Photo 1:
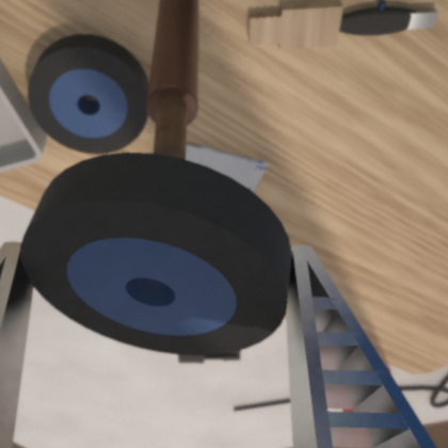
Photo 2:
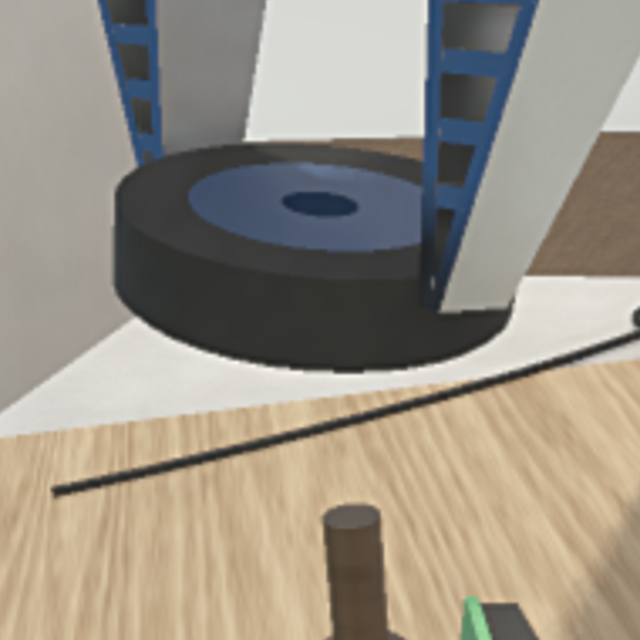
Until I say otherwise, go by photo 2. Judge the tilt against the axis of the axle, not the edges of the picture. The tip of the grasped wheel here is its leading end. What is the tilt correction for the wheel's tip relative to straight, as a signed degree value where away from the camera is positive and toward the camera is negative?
-4°
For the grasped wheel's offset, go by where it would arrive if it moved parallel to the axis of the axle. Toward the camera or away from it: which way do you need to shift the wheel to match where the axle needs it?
Away
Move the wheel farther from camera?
Yes
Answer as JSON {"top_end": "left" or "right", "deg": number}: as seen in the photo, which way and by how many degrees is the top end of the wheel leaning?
{"top_end": "right", "deg": 10}
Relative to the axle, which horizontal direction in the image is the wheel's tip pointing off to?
Left
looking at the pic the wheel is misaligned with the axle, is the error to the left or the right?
to the left
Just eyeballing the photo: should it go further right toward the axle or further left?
It should go further right.
